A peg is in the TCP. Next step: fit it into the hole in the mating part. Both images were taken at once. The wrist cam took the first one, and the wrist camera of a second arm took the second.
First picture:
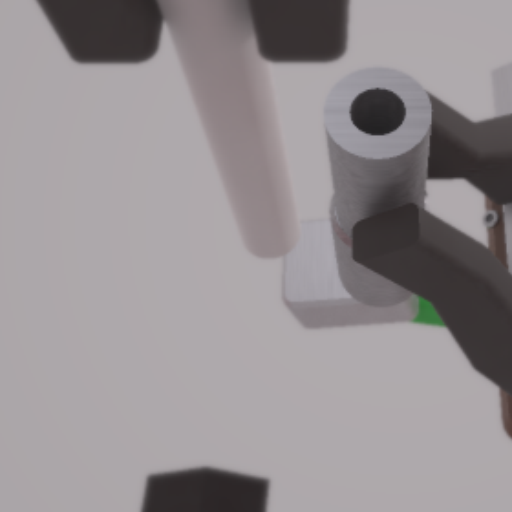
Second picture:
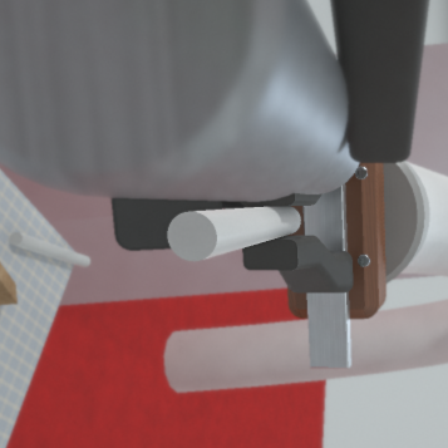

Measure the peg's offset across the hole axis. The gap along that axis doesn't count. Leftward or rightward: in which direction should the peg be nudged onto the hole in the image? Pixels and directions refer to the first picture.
Rightward
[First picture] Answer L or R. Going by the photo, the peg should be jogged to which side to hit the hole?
R
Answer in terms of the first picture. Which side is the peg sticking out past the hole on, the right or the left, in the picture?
left
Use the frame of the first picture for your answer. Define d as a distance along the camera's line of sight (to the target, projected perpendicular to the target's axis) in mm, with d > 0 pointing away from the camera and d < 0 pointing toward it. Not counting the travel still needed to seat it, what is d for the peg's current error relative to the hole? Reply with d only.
-21
